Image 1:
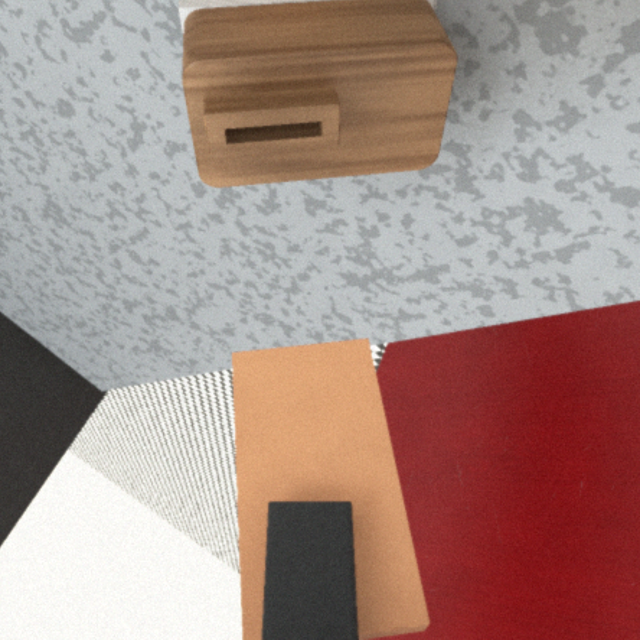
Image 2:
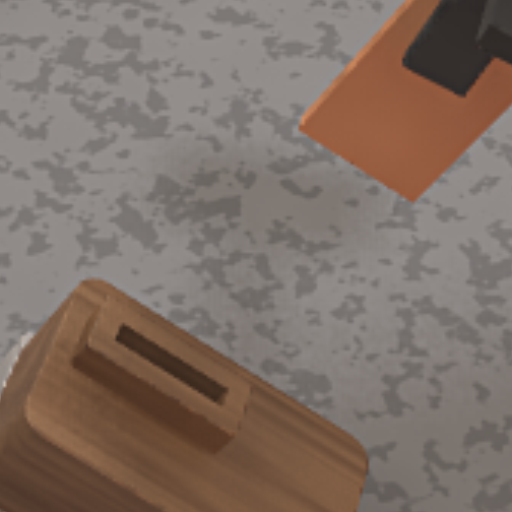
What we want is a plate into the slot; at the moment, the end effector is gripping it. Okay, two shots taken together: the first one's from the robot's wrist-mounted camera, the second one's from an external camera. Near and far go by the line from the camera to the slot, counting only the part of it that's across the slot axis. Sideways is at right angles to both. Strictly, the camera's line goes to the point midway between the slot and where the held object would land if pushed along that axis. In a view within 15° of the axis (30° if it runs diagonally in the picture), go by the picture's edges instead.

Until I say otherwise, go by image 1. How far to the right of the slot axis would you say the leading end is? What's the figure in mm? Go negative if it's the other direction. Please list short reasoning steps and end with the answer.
Leading end at (300, 350), slot at (274, 132)
Gap along the axis ≈ 76.9 mm
Pushed straight in, it lands at (270, 123)
Its miss has a component of 2.4 px left
Scale that way ≈ 3.36 px/mm
Offset = 2.4 / 3.36 = 0.7 mm
Answer: -0.7
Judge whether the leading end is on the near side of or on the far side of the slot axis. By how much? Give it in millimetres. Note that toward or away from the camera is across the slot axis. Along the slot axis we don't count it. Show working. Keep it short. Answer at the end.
Image 1: leading end at (300, 350), slot at (274, 132)
Image 2: leading end at (357, 159), slot at (172, 364)
Let g be the gap along the axis, d the offset away from image 1's camera, and s the offset to the right in image 1
s ≈ -0.7 mm
In image 1 it looks 45.3 mm out along the axis: 0.63 g + 0.78 d = 45.3
In image 2 it looks 56.0 mm out along the axis: 0.7 g - 0.67 d + 0.25 s = 56.0
Solving: g = 76.6 mm, d = -3.8 mm
Answer: Near side, 3.8 mm
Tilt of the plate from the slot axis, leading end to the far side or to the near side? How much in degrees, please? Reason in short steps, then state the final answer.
Leading end at (300, 350)
20 mm back along its center line: (312, 444)
If it were straight, that would be at (313, 444)
The difference has a component of 0.0 px to the far side
At about 2.23 px/mm, that's 0.0 / 2.23 = 0.0 mm
Its back end leans asin(0.0 / 20) = 0° that way
Answer: 0°
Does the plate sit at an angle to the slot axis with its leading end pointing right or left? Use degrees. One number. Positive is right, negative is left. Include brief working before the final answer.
Leading end at (300, 350)
20 mm back along its center line: (312, 444)
If it were straight, that would be at (313, 444)
The difference has a component of 0.8 px left
At about 5.38 px/mm, that's 0.8 / 5.38 = 0.1 mm
Its back end leans asin(0.1 / 20) = 0° that way
Answer: 0
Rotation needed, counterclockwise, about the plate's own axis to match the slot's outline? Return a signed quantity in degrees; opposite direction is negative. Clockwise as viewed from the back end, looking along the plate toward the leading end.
0
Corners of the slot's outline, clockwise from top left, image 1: (224, 129), (322, 121), (322, 136), (226, 144)
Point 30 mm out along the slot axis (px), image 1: (283, 203)
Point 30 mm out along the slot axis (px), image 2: (239, 295)
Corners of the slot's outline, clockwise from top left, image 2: (121, 322), (228, 389), (222, 407), (114, 340)
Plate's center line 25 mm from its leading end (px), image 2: (426, 86)
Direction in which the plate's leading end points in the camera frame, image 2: [-0.46, 0.57, 0.68]
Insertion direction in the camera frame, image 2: [-0.47, 0.57, 0.68]
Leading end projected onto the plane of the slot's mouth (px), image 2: (172, 351)
